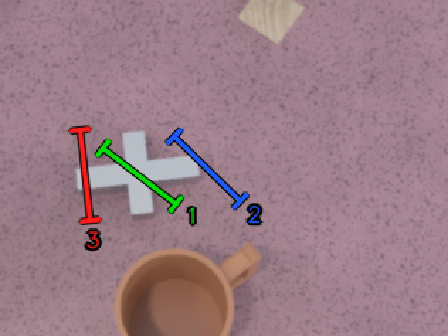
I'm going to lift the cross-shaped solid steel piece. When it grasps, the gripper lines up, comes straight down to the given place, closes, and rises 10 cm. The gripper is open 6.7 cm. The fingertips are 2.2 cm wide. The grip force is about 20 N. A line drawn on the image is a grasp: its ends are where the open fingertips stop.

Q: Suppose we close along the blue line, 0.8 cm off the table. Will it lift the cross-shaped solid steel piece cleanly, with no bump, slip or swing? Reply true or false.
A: false
